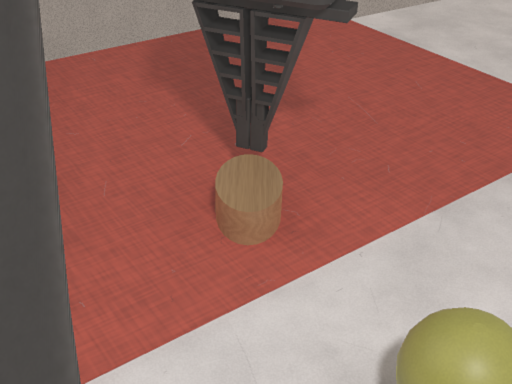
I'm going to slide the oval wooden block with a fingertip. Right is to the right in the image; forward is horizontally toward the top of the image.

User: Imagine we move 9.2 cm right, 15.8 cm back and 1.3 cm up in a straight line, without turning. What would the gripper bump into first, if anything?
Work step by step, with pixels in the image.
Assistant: Path of the gripper's tip: (251, 146) to (508, 339)
Height above the table: 1.6 cm to 2.9 cm
After 1.6 cm, a finger hits the oval wooden block at (257, 155).
Answer: The oval wooden block
